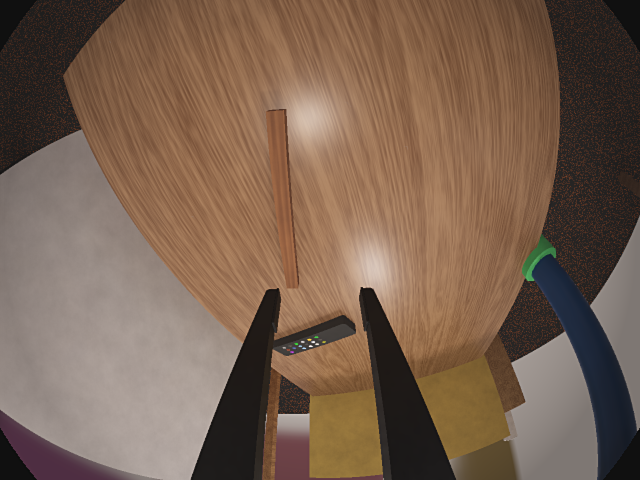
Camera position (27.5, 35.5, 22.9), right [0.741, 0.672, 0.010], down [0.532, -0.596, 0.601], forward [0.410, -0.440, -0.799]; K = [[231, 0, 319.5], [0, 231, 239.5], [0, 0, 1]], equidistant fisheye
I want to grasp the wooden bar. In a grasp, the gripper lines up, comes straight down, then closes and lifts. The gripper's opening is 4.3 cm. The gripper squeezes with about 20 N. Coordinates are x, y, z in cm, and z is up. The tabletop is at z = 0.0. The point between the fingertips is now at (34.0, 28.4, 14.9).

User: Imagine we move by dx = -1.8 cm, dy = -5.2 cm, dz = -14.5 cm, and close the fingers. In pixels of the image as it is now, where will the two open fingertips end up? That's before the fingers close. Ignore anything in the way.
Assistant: (256, 207) and (294, 206)

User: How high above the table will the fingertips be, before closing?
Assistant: 0.4 cm

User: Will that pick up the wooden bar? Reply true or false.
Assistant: true
